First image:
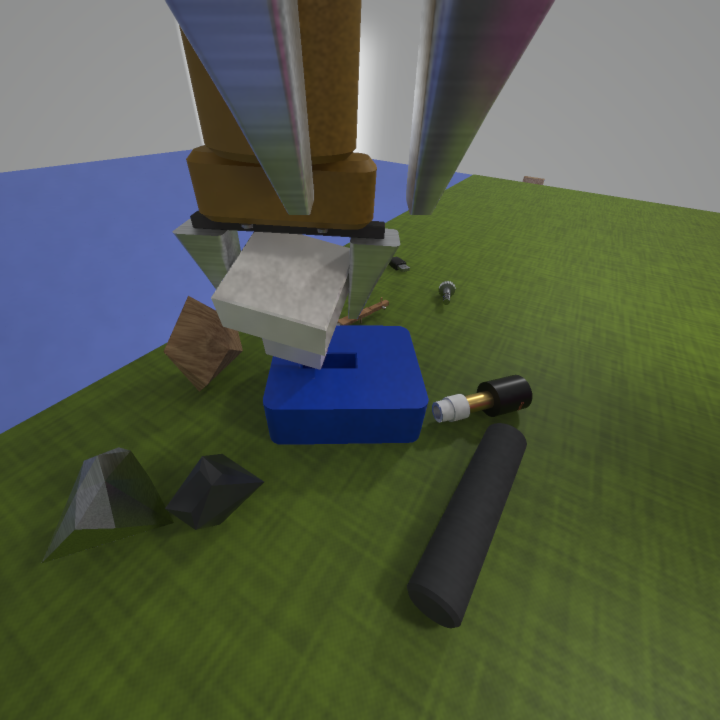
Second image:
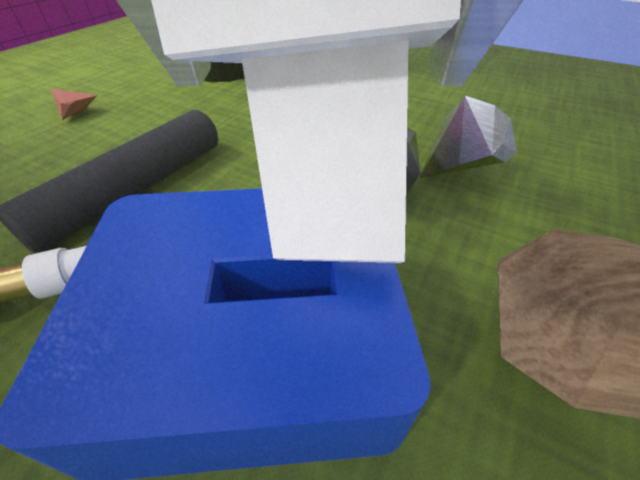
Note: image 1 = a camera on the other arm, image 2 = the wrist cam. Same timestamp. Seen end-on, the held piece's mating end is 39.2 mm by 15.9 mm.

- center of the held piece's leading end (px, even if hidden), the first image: (297, 353)
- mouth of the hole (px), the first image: (328, 360)
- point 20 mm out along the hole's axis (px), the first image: (328, 337)
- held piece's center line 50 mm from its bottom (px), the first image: (293, 309)
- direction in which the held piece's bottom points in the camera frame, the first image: [-0.12, 0.49, 0.87]
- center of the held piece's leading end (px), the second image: (340, 250)
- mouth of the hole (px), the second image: (273, 275)
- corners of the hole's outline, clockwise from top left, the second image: (214, 260), (331, 253), (337, 292), (207, 301)
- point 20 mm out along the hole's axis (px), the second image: (266, 231)
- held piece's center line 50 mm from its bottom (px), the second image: (328, 77)
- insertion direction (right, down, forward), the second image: [0.00, 0.70, 0.71]
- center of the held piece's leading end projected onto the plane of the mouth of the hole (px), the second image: (339, 267)
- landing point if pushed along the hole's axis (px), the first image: (298, 361)
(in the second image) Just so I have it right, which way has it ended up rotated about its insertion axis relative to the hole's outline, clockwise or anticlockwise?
Clockwise
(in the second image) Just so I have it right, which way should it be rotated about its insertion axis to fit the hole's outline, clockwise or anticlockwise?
Anticlockwise
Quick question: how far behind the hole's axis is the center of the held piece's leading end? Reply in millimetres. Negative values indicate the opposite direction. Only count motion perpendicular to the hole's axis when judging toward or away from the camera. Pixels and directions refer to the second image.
2.4
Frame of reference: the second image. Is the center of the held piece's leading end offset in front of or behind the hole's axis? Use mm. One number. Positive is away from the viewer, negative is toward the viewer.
2.4
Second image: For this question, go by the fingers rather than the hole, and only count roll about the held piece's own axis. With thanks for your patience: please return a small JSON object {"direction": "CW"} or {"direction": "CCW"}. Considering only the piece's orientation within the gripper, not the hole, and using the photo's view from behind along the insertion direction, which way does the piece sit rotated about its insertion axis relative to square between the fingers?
{"direction": "CW"}
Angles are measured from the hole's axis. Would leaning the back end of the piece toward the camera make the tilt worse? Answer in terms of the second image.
No
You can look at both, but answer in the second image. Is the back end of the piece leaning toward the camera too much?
No
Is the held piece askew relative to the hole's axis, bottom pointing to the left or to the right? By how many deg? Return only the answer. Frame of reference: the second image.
right, 4°
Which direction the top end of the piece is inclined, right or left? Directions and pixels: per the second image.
It is inclined to the left.
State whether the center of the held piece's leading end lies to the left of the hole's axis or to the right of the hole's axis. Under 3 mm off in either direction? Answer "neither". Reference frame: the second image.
right
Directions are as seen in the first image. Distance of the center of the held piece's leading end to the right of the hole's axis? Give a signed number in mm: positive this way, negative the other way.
-22.0
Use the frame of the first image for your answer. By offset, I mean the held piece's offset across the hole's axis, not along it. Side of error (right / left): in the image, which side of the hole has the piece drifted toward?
Left
